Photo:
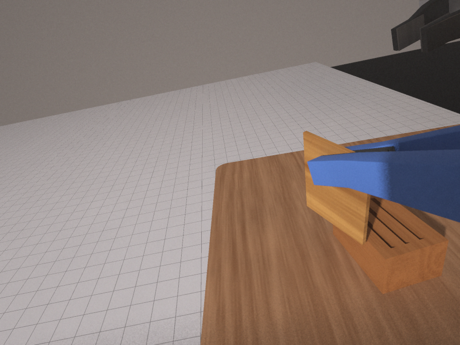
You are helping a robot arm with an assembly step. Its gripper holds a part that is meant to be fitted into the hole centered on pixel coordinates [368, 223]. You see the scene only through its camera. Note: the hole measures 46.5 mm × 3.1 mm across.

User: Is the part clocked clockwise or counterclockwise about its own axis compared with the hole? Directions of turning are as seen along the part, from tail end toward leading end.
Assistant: Counterclockwise
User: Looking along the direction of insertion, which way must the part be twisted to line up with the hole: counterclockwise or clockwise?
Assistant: clockwise
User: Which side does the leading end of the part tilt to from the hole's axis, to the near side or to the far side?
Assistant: Far side
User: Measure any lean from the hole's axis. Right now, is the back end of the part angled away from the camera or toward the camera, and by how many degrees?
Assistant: Toward the camera, 6 degrees
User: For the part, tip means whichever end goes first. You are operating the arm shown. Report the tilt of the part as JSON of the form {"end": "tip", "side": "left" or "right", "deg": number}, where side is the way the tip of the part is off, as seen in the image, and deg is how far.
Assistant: {"end": "tip", "side": "left", "deg": 2}
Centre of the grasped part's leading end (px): (333, 222)
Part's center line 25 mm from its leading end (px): (334, 191)
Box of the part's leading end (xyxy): [306, 204, 365, 245]
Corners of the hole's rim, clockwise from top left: (346, 205), (350, 204), (395, 246), (390, 248)
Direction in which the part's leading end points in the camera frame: [0.18, 0.81, 0.56]
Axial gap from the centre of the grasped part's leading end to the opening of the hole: 4 mm
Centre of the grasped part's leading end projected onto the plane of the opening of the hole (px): (333, 228)
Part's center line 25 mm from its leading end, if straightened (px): (332, 189)
